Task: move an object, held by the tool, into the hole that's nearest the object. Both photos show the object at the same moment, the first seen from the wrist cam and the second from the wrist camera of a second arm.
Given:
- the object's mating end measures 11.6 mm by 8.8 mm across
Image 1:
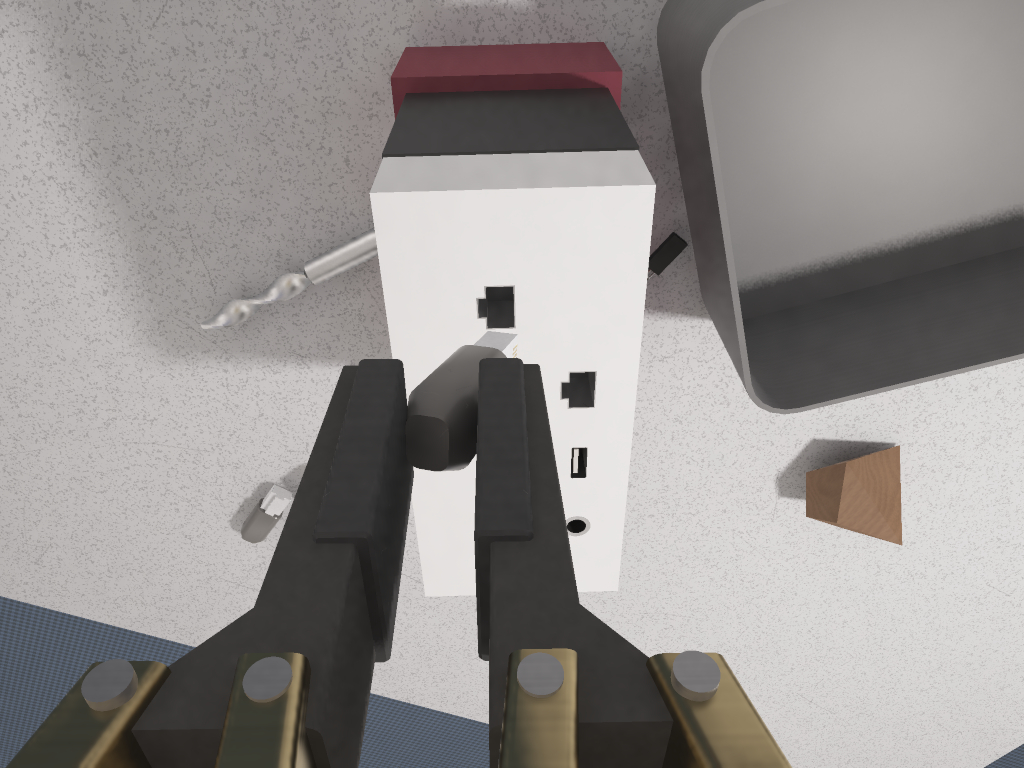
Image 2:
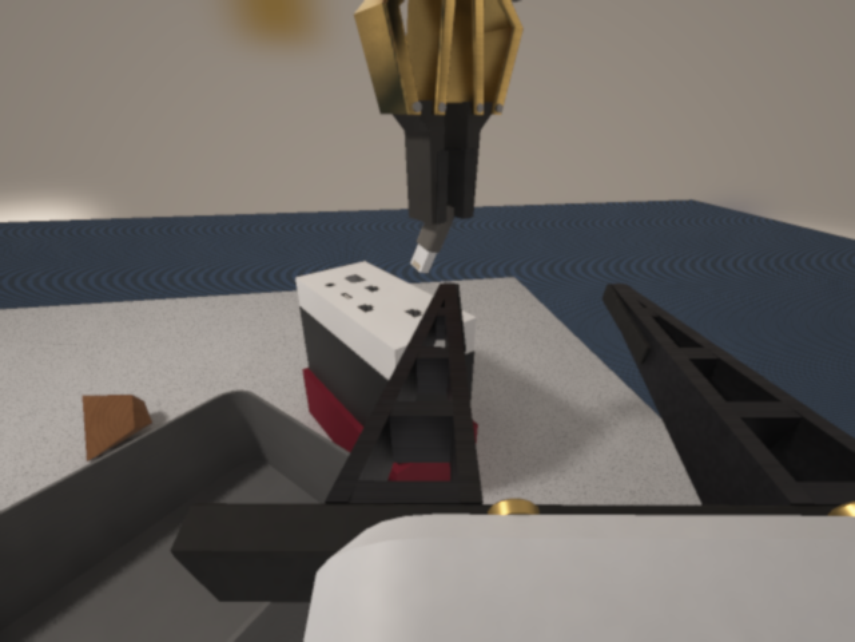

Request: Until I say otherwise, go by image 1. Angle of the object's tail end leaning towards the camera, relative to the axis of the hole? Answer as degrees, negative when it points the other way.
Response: 14

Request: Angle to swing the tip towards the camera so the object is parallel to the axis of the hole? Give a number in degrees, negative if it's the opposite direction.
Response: 14

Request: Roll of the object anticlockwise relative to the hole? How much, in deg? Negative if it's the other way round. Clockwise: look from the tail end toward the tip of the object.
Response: -2

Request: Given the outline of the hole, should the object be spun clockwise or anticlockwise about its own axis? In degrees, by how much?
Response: anticlockwise, 2°

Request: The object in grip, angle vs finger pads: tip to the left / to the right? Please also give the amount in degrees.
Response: right, 17°

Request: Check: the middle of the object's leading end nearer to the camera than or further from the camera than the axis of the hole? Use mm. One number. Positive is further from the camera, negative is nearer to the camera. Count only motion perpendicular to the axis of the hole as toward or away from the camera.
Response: -7.2

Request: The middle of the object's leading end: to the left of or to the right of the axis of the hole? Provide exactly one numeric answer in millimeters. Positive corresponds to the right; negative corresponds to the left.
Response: 0.3
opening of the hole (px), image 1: [500, 307]
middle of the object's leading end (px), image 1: [502, 357]
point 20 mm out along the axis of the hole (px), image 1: [500, 348]
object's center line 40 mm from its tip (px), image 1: [436, 433]
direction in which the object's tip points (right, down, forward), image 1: [0.26, -0.35, 0.90]
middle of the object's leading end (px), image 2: [419, 268]
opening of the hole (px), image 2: [413, 313]
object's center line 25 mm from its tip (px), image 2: [433, 232]
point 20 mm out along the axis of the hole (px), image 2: [413, 286]
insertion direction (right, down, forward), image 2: [-0.01, 0.89, 0.45]
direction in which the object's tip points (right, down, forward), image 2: [-0.37, 0.82, 0.43]
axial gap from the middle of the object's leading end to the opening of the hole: 35.1 mm
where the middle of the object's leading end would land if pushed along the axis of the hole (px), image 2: [419, 316]
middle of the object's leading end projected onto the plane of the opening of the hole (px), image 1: [501, 283]

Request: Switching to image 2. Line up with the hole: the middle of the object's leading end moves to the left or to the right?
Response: left

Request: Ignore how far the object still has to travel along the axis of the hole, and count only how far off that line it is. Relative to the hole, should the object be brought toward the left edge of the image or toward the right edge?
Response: It should be brought toward the left edge.
